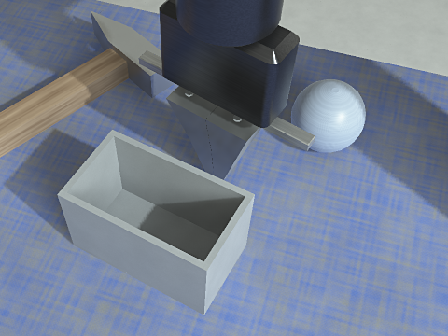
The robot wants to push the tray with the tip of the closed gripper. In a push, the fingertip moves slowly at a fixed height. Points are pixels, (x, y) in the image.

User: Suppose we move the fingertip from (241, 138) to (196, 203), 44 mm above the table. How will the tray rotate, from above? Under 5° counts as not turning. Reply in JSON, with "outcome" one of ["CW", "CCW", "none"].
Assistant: {"outcome": "CW"}
